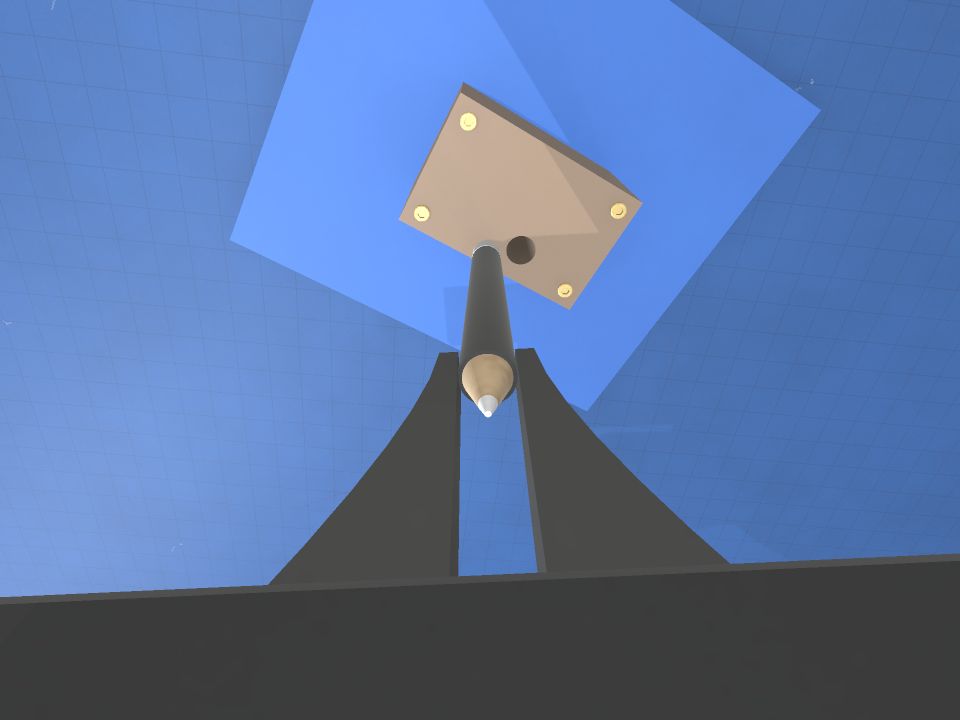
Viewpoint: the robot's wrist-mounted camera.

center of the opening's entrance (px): (520, 250)
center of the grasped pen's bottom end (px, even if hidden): (486, 253)
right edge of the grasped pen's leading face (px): (496, 252)
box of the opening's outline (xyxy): [506, 236, 535, 264]
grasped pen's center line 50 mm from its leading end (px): (486, 290)
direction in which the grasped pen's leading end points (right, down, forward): [0.01, -0.35, 0.94]
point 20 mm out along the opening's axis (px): (526, 272)
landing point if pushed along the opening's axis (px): (486, 250)
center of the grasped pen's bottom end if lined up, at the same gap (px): (521, 253)
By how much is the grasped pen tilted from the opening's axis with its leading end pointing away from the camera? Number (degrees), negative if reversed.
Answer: +9
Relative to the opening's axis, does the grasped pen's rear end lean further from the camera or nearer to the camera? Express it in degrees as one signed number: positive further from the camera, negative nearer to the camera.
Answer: -9
